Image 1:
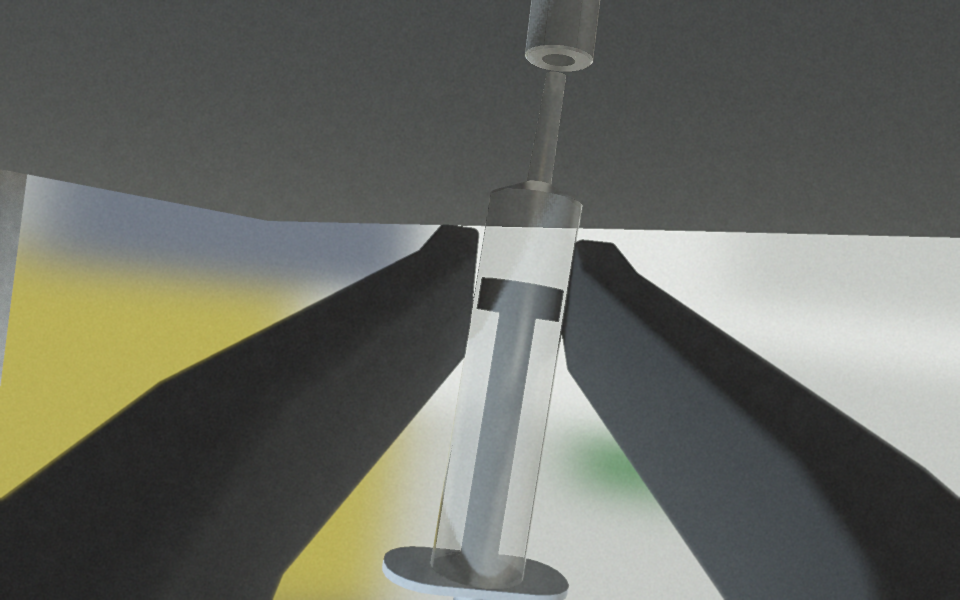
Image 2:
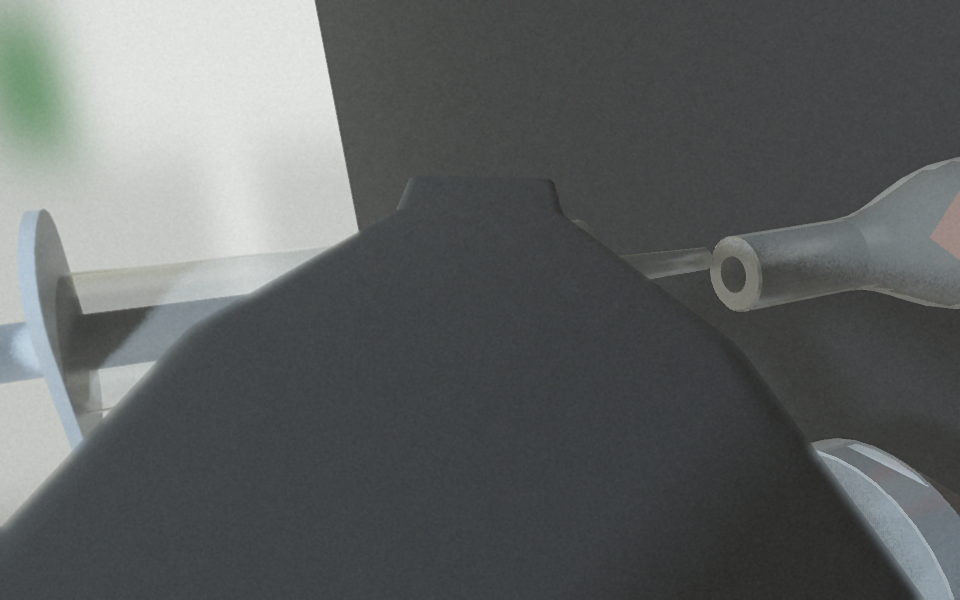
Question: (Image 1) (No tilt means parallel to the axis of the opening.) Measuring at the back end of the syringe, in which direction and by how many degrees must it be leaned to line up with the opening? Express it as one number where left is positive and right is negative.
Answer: -2°
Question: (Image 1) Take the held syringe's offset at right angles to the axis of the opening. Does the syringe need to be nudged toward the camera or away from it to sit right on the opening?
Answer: Toward it
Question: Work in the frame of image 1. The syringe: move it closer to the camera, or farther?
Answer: Closer
